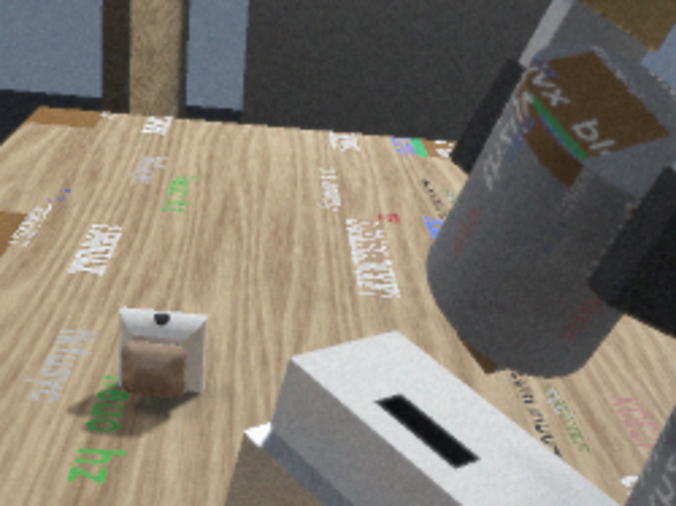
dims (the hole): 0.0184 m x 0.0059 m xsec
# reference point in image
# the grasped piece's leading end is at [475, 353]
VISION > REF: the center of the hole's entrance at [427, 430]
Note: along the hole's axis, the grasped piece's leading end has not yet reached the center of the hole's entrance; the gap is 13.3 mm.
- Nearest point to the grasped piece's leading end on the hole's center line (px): [452, 361]
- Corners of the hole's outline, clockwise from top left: [375, 401], [400, 394], [479, 459], [454, 468]
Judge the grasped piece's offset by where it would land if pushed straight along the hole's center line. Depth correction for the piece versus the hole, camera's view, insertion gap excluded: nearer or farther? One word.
nearer
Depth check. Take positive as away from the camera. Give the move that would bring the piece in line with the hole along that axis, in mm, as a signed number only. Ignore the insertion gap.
-5
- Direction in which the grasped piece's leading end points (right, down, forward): [-0.30, 0.56, 0.77]
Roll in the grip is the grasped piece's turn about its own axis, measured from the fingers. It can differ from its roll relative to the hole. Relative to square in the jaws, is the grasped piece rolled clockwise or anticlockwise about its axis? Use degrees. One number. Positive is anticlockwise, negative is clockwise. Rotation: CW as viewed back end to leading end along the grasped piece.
21
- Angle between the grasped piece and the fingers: 31°
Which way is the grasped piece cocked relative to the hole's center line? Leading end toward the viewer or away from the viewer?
Away
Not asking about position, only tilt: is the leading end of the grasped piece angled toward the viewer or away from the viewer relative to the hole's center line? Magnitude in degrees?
Away, 17°
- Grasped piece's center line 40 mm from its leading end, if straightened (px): [567, 114]
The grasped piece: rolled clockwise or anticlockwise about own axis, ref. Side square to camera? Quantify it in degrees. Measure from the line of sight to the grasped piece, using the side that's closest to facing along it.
Clockwise, 28°
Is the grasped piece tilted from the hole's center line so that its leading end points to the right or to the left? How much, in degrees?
Left, 8°
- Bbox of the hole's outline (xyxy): [375, 394, 479, 468]
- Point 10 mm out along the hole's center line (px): [446, 378]
